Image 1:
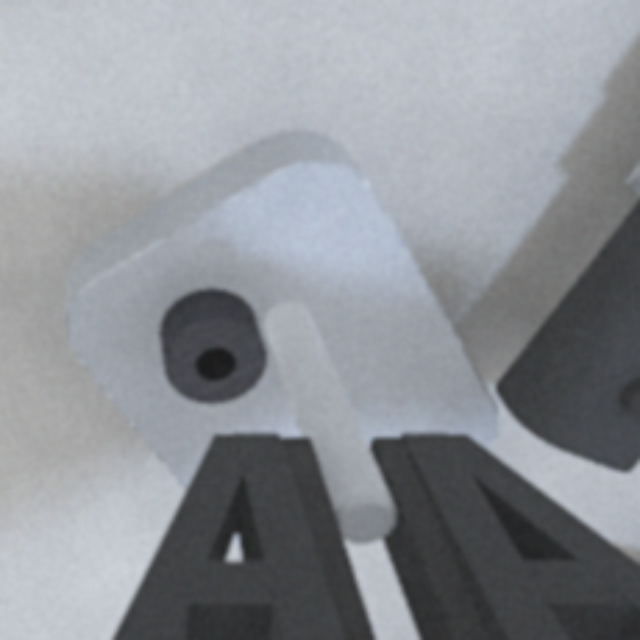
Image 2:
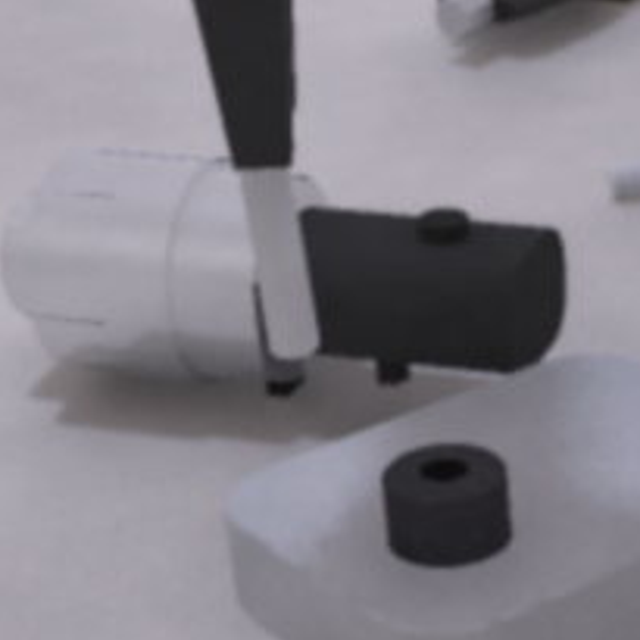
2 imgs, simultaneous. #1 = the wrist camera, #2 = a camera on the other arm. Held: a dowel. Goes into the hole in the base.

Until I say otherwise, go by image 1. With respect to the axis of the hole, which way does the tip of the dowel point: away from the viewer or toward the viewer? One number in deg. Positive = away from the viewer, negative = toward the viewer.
3
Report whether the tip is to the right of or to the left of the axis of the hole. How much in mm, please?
right, 8.1 mm
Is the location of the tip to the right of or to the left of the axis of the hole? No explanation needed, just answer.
right
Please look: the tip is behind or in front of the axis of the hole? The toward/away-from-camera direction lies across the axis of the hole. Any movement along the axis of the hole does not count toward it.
in front
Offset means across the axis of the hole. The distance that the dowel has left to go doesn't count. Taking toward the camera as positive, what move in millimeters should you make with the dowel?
-10.3 mm
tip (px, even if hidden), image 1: (286, 319)
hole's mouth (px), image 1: (215, 364)
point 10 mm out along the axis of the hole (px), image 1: (227, 419)
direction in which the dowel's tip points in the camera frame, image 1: [0.01, -0.45, 0.89]
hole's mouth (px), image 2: (443, 470)
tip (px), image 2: (295, 350)
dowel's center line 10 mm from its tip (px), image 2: (277, 246)
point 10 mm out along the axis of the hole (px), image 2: (434, 369)
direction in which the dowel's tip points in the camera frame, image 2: [0.09, 0.82, 0.56]
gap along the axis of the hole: 10.7 mm
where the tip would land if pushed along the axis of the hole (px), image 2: (308, 457)
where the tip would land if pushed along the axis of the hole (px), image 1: (268, 266)
